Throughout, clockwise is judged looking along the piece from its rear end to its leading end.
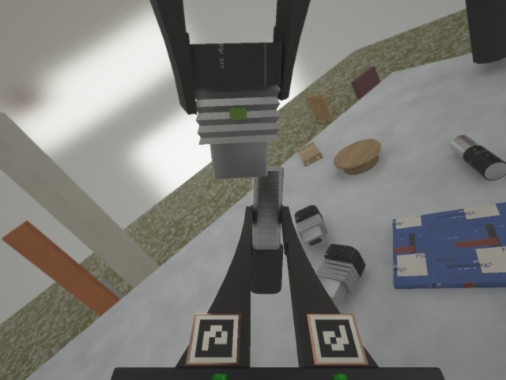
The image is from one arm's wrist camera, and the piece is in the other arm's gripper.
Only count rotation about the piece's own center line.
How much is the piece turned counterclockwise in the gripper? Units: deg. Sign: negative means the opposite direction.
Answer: -22
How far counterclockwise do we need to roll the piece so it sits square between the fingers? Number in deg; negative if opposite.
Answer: 22
